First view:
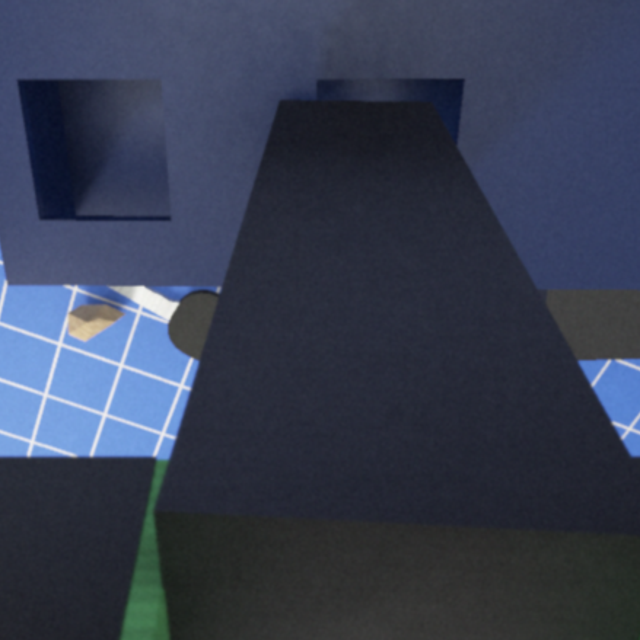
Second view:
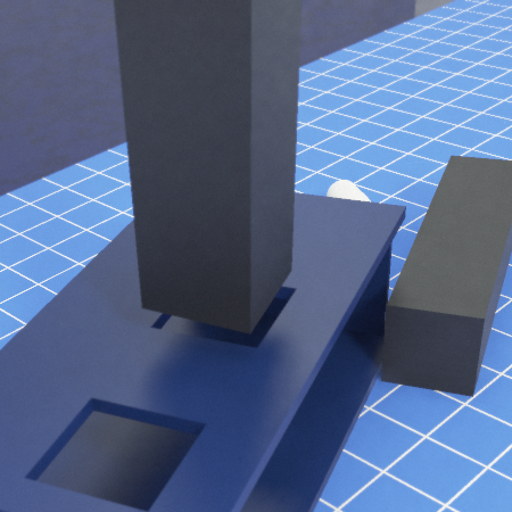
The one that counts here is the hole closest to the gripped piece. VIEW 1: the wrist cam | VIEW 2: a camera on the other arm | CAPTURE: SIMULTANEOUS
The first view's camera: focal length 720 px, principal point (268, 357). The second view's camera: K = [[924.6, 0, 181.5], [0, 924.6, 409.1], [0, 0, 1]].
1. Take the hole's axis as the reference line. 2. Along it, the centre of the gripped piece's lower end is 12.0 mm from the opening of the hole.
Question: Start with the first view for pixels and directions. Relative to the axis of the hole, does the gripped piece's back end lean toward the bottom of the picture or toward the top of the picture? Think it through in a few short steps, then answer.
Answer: Tip at (350, 175)
50 mm back along its center line: (357, 263)
If it were straight, that would be at (372, 248)
The difference has a component of 15.3 px toward the bottom of the picture
At about 5.71 px/mm, that's 15.3 / 5.71 = 2.7 mm
Its back end leans asin(2.7 / 50) = 3° that way, so its tip points toward the top of the picture
=> Down

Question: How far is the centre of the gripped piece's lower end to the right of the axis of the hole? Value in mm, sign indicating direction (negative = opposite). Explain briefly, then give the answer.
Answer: Tip at (350, 175), hole at (385, 153)
Gap along the axis ≈ 12.0 mm
Pushed straight in, it lands at (347, 163)
Its miss has a component of 37.4 px to the left
Scale that way ≈ 4.17 px/mm
Offset = 37.4 / 4.17 = 9.0 mm
=> -9.0

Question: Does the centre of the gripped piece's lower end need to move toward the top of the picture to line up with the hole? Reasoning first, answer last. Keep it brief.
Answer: Tip at (350, 175), hole at (385, 153)
Gap along the axis ≈ 12.0 mm
Pushed straight in, it lands at (347, 163)
Its miss has a component of 9.7 px toward the bottom of the picture
Scale that way ≈ 4.21 px/mm
Offset = 9.7 / 4.21 = 2.3 mm
=> Yes

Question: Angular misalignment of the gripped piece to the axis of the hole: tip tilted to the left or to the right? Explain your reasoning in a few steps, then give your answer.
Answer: Tip at (350, 175)
50 mm back along its center line: (357, 263)
If it were straight, that would be at (372, 248)
The difference has a component of 13.9 px to the left
At about 6.03 px/mm, that's 13.9 / 6.03 = 2.3 mm
Its back end leans asin(2.3 / 50) = 3° that way, so its tip points to the right
=> Right

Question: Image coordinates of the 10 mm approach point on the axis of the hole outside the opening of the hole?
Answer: (390, 163)

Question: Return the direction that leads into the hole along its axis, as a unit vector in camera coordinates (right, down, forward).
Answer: [0.03, -0.47, 0.88]

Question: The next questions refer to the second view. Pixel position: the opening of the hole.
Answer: (225, 307)

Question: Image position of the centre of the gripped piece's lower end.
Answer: (218, 289)

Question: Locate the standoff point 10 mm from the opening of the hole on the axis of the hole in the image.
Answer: (223, 278)

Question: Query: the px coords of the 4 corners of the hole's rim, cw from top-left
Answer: (196, 272), (296, 288), (257, 348), (150, 327)

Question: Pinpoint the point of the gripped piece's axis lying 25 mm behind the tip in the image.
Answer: (216, 211)

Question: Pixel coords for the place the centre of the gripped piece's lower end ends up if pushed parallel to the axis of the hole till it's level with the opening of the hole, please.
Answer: (220, 324)

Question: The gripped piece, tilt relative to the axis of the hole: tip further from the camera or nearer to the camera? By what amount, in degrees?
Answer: Further, 4°

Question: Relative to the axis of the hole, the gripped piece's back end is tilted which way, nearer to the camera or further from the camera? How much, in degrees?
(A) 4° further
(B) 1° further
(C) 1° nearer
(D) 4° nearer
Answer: D
